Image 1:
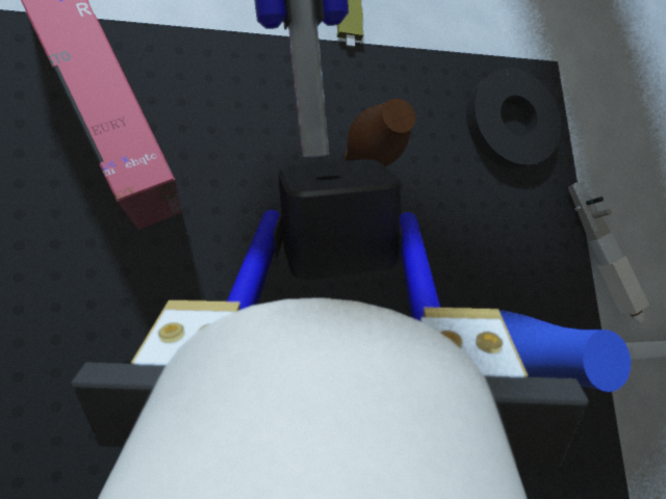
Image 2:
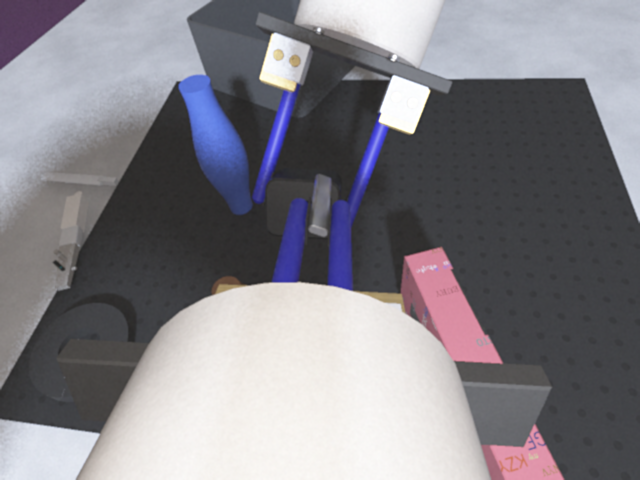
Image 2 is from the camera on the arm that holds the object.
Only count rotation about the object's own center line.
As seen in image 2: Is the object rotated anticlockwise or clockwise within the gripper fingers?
clockwise
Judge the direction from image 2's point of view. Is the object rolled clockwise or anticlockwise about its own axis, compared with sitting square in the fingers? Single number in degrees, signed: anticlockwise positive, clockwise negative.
-18
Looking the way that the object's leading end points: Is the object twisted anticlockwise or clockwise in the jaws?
clockwise
